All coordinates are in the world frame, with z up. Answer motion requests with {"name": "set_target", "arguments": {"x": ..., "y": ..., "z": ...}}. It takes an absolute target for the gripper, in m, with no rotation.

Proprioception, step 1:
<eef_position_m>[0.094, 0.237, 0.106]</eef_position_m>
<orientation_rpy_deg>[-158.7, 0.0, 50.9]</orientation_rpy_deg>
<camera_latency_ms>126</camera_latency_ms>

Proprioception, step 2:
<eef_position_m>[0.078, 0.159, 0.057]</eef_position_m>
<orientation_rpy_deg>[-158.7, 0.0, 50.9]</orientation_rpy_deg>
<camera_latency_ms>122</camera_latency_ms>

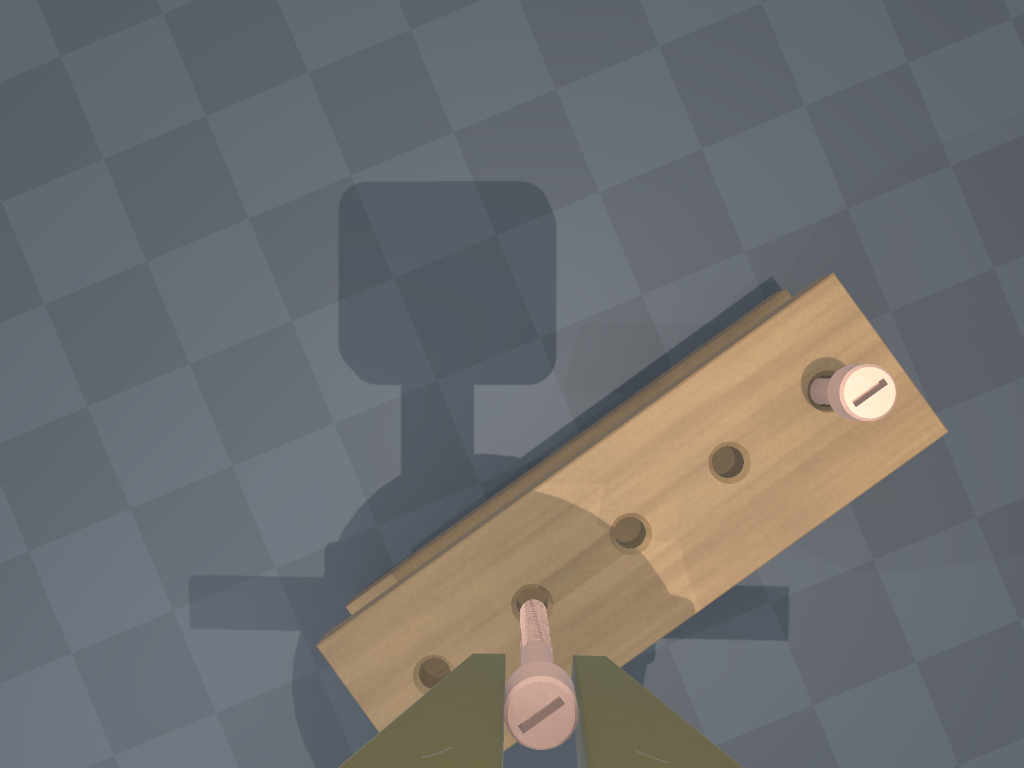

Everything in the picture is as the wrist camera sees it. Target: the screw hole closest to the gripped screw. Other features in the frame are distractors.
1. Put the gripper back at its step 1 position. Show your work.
Now at [0.078, 0.159, 0.057]
Move by [0.016, 0.078, 0.049]
x: 0.078 + 0.016 = 0.094
y: 0.159 + 0.078 = 0.237
z: 0.057 + 0.049 = 0.106
Answer: {"name": "set_target", "arguments": {"x": 0.094, "y": 0.237, "z": 0.106}}

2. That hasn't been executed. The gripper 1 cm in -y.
{"name": "set_target", "arguments": {"x": 0.078, "y": 0.149, "z": 0.057}}

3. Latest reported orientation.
[-158.7, 0.0, 50.9]
